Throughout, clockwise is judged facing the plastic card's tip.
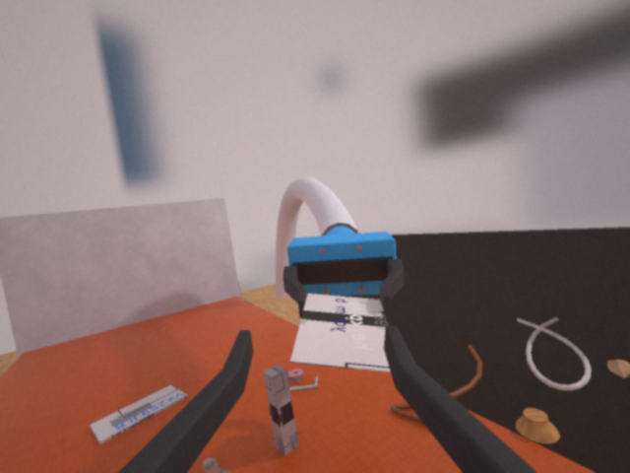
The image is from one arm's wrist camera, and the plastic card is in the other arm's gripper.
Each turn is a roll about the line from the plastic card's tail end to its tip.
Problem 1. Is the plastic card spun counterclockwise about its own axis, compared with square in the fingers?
No
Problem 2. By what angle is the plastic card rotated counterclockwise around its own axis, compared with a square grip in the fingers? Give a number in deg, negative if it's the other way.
-9
